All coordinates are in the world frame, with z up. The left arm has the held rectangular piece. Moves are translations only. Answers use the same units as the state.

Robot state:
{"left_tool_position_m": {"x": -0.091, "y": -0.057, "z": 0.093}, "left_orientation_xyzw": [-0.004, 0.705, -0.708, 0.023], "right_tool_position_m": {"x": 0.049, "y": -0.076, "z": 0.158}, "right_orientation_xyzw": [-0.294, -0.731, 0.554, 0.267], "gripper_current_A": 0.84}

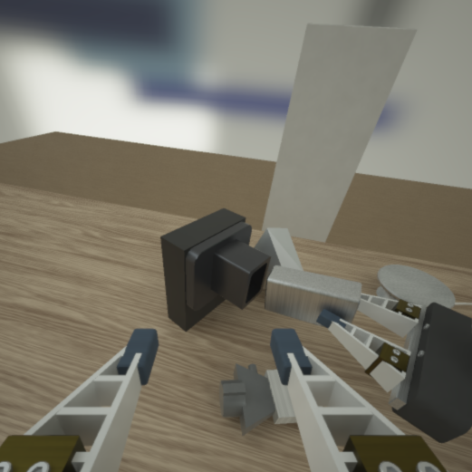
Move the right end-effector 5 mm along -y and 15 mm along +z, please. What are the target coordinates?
{"x": 0.049, "y": -0.081, "z": 0.173}
